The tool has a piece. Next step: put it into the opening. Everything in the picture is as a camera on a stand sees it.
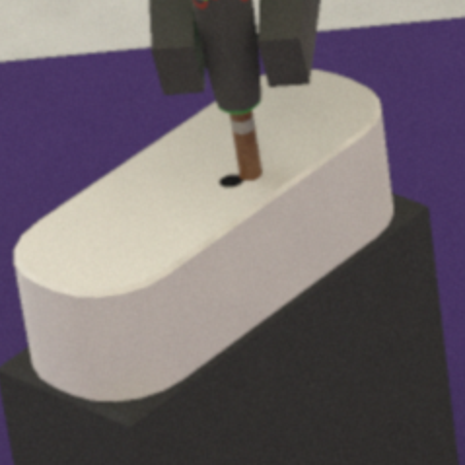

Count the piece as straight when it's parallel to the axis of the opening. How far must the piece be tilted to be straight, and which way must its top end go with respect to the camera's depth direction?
6 degrees, top end away from the camera

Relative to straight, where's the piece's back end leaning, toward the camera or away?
It's leaning toward the camera.

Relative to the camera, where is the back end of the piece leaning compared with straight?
Toward the camera

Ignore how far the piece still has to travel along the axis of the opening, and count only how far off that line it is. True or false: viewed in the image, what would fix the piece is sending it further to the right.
False

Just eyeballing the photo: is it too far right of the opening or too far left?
It's too far right.
